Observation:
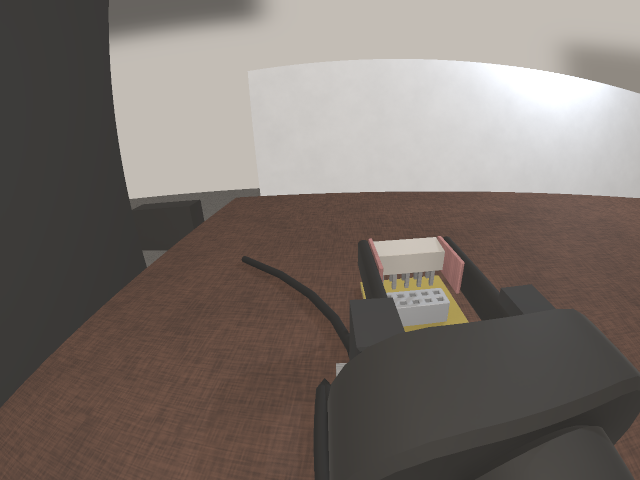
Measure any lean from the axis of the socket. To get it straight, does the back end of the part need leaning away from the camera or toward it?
Away from the camera

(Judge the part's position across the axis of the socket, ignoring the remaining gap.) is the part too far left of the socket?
yes

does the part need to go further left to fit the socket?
no

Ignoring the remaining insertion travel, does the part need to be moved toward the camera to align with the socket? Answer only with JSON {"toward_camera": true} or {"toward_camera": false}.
{"toward_camera": true}

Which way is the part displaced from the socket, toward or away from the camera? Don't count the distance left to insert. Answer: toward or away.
away
